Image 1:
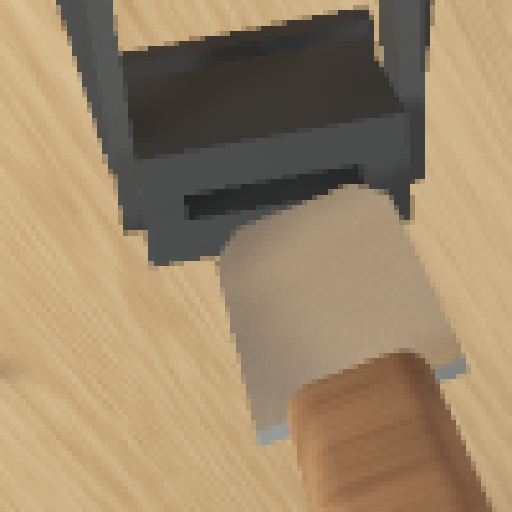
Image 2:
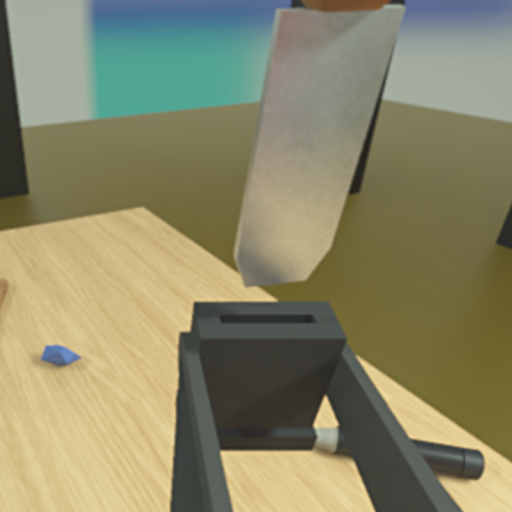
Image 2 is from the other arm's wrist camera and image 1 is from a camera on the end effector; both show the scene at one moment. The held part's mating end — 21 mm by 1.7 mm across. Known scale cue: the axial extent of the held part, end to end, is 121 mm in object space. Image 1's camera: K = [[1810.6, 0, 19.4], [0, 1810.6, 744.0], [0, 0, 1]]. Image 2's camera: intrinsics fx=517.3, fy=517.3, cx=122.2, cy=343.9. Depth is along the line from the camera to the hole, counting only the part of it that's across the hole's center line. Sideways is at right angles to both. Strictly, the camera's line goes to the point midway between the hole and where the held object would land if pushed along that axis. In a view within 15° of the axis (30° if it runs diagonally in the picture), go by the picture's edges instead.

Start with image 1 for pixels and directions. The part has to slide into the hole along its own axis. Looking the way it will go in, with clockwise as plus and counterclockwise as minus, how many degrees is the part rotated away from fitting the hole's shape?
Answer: -12.2°
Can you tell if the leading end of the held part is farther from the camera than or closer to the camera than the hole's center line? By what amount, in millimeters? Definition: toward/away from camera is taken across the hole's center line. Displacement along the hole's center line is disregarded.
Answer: closer, 1.7 mm
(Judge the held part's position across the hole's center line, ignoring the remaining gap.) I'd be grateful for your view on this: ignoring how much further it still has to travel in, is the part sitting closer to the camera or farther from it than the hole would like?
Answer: closer
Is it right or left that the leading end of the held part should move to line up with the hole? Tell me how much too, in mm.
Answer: left, 1.5 mm
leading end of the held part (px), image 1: (294, 209)
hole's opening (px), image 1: (275, 192)
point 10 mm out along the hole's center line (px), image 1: (285, 222)
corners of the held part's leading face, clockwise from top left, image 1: (237, 228), (351, 183), (353, 190), (239, 235)
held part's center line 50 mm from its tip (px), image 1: (360, 399)
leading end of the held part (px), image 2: (274, 282)
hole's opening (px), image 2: (267, 319)
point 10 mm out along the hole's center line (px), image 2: (276, 284)
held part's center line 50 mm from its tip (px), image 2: (340, 14)
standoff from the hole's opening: 11.8 mm
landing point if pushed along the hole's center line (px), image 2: (264, 324)
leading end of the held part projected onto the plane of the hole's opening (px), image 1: (282, 174)
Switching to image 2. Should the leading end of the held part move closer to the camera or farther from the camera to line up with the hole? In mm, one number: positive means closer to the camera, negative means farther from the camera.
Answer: -2.3
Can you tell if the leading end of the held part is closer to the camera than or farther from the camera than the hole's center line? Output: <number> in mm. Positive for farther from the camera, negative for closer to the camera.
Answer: -2.3
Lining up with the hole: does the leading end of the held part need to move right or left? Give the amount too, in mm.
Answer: right, 0.3 mm
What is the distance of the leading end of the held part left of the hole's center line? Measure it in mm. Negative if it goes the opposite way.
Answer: 0.3
